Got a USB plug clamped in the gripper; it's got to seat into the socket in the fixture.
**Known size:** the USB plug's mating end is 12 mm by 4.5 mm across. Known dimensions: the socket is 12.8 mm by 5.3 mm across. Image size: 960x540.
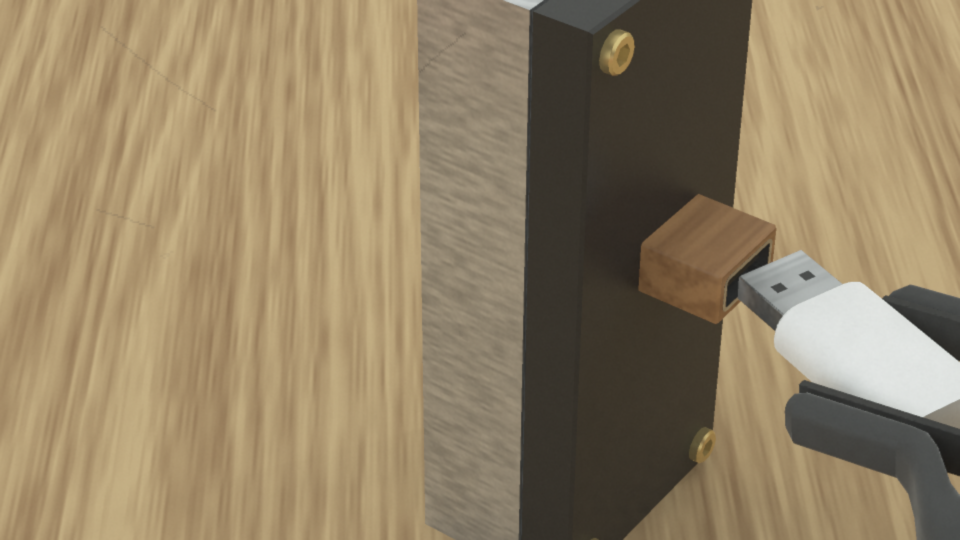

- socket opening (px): [747, 274]
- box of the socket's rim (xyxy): [724, 241, 770, 308]
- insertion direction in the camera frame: [-0.80, -0.36, 0.47]
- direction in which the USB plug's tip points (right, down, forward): [-0.52, -0.52, 0.67]
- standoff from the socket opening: 3.6 mm
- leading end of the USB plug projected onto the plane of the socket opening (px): [748, 265]
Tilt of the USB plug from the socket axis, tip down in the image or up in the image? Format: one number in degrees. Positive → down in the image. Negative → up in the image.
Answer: -14.3
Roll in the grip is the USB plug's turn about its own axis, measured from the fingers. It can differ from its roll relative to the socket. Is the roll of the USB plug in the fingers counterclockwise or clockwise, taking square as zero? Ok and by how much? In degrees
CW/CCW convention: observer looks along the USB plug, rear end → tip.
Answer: counterclockwise, 2.6°
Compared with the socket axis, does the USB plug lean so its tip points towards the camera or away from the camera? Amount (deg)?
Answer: away, 16.9°
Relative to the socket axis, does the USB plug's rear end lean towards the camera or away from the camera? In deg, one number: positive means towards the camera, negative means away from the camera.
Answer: 16.9
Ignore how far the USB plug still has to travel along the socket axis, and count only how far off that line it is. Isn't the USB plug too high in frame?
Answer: Yes
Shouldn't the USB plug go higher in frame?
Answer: No
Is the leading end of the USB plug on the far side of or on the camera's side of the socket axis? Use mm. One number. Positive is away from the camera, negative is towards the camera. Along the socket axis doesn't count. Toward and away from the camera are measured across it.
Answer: -1.2
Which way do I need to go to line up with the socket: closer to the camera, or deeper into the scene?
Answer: Deeper into the scene.
